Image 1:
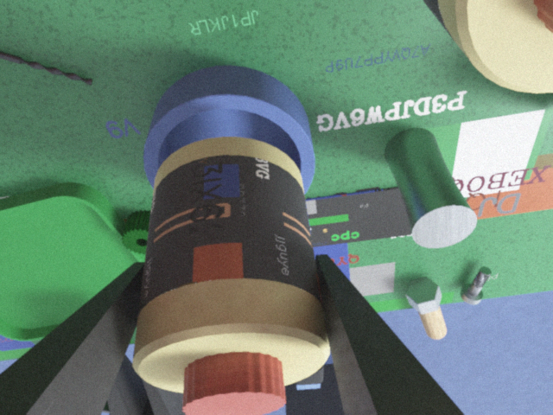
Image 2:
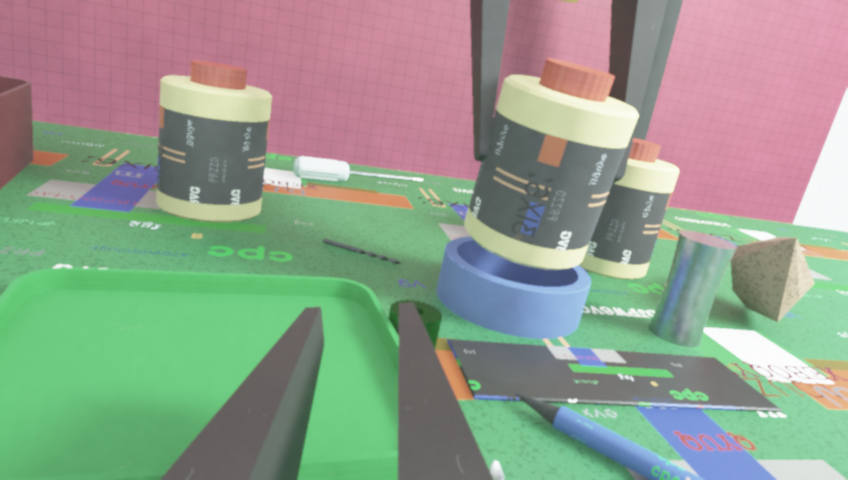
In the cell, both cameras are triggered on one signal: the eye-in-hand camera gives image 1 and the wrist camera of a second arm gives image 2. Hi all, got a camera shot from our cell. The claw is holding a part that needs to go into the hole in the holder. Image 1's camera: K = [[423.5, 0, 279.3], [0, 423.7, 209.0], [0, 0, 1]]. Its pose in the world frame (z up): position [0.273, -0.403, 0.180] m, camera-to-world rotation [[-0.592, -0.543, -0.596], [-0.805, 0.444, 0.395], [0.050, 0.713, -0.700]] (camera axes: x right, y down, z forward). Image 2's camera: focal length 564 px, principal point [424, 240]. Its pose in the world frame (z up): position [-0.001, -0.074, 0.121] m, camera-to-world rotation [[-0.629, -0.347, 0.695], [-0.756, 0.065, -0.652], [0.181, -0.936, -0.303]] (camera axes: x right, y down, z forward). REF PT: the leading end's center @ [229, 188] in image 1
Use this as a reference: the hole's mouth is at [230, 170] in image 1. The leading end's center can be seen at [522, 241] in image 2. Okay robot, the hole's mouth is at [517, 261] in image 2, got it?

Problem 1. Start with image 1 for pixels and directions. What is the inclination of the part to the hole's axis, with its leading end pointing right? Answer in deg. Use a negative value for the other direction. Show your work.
Leading end at [229, 188]
50 mm back along its center line: [232, 286]
If it were straight, that would be at [225, 279]
The difference has a component of 7.1 px right
At about 2.67 px/mm, that's 7.1 / 2.67 = 2.7 mm
Its rear end leans asin(2.7 / 50) = 3° that way, so its leading end points left
=> -3

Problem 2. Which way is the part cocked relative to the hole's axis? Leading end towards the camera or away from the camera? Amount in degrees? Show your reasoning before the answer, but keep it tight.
If it were straight, the part would be seen about 43° from end-on
It's seen about 49° from end-on
Its rear end leans 49 - 43 = 6° away from the camera, so its leading end points towards the camera
=> 6 degrees towards
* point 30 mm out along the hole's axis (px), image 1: [228, 216]
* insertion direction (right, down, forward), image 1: [-0.05, -0.71, 0.70]
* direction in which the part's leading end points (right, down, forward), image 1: [-0.09, -0.79, 0.61]
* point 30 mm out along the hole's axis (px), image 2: [530, 209]
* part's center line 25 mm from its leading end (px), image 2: [536, 198]
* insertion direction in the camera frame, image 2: [-0.18, 0.94, 0.30]
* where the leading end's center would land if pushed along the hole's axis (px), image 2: [517, 261]
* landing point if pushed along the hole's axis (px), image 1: [230, 170]

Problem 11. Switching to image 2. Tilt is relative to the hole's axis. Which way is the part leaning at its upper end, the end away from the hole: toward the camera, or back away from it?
Toward the camera

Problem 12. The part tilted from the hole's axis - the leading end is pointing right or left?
left
